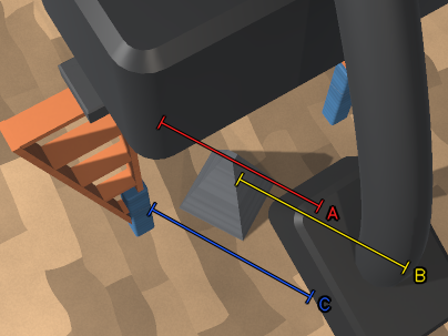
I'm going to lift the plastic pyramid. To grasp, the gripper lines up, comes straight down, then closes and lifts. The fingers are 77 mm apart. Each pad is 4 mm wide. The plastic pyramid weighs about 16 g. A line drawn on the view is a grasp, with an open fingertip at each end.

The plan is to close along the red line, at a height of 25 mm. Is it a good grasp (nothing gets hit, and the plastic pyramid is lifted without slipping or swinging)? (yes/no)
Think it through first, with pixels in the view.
Open fingertips: (161, 122) and (319, 206)
Way in: clear.
The fingers overlap it by 14 mm from their tips.
Width at the pads: 15 mm
Once gripped, the pads press on it about 15° from head-on.
Weight: about 16 g
Center of mass: (228, 184), 6 mm horizontally from the middle of where it's gripped
The pads can hold that.
Answer: yes
